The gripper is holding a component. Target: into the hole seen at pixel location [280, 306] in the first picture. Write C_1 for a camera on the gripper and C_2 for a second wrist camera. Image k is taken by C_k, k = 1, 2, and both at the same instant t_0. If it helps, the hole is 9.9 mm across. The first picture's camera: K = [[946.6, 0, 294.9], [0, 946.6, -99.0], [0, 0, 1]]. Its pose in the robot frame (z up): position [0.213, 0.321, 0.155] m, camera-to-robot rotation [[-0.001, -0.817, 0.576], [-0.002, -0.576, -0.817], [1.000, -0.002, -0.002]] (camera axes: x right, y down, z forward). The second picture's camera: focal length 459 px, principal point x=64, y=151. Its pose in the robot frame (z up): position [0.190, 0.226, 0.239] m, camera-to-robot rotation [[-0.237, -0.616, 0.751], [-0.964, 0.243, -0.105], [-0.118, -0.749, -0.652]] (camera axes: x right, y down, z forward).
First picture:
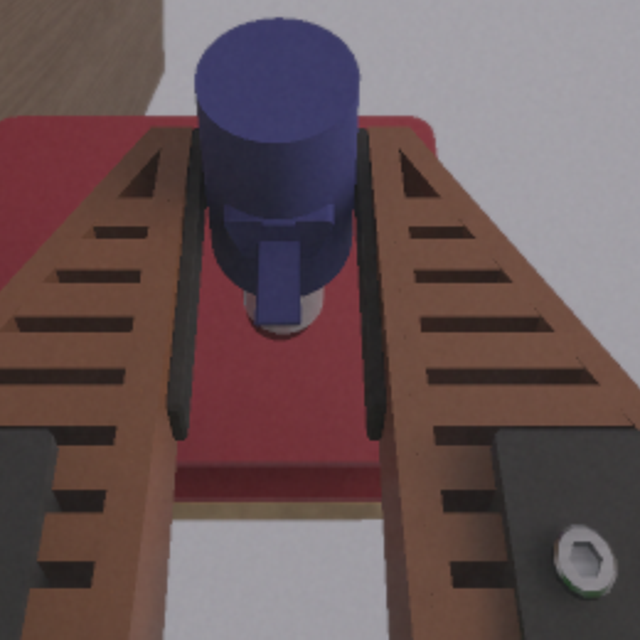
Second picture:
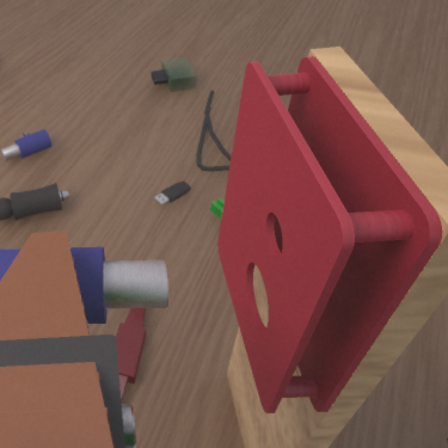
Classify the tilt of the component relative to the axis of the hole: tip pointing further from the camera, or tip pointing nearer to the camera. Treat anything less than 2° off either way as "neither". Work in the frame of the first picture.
nearer

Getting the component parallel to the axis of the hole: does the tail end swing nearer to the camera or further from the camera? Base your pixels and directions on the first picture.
nearer

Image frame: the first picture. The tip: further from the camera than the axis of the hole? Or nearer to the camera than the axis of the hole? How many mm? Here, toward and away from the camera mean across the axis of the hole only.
11.6 mm nearer
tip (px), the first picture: x=283, y=296
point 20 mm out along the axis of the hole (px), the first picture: x=278, y=232
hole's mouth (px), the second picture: x=274, y=234
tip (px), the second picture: x=166, y=283
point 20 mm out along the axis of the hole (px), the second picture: x=182, y=240
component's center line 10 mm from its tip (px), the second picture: x=117, y=284
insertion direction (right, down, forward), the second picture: [0.99, -0.08, -0.09]
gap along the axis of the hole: 25.4 mm
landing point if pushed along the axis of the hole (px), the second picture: x=293, y=277
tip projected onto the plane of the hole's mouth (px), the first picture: x=285, y=389

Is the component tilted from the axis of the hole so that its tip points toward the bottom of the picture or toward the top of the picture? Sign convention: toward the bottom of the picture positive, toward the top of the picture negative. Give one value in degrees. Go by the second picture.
2

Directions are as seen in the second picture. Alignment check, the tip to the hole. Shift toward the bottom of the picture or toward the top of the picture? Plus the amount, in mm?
9.0 mm up

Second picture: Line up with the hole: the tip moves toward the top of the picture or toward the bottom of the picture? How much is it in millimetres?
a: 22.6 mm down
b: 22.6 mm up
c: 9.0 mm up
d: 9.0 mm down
c
